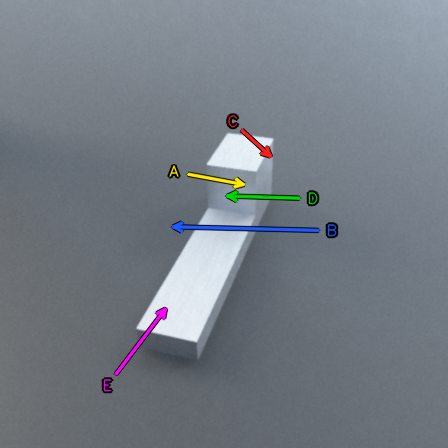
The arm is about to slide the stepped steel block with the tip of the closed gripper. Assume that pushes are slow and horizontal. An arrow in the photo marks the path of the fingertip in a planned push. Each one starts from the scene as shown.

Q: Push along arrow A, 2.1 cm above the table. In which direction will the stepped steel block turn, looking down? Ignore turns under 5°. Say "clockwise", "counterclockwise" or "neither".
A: clockwise

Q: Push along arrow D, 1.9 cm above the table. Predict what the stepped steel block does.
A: It slides, and turns counterclockwise by about 20° (seen from above).

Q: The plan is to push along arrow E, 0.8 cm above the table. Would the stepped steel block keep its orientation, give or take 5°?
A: Yes.
